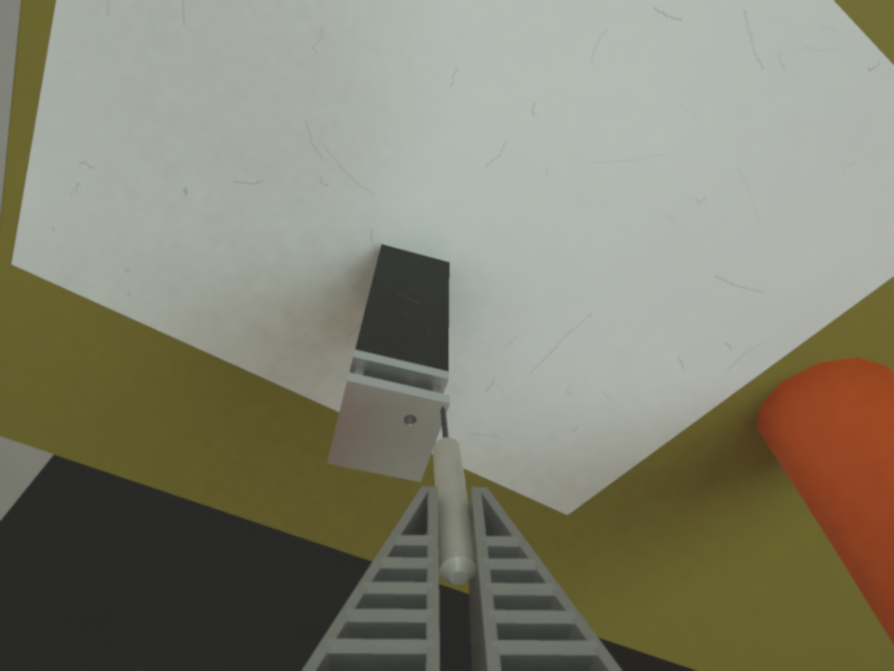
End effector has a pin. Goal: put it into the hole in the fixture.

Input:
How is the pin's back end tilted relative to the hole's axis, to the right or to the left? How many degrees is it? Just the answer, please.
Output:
2 degrees right
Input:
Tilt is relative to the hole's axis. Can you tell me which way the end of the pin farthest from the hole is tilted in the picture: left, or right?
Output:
Right
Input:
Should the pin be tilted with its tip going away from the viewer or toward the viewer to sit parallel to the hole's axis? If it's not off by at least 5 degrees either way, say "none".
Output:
Toward
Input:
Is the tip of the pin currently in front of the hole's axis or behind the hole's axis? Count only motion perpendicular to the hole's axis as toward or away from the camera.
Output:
In front
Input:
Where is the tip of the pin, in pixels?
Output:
[442, 406]
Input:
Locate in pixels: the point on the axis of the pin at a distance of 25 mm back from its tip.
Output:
[447, 452]
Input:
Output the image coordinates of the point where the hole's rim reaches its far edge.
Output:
[410, 425]
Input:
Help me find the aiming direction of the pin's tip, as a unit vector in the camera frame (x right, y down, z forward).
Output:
[-0.04, -0.40, 0.91]
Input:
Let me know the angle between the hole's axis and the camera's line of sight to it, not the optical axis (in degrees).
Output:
40
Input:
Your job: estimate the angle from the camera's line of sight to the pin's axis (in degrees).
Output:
32
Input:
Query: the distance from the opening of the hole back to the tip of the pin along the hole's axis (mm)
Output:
8.0
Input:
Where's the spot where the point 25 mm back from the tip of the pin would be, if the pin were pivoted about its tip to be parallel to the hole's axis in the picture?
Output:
[444, 460]
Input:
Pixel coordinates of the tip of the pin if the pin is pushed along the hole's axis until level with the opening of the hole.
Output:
[442, 391]
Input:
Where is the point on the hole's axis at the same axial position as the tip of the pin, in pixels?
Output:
[409, 435]
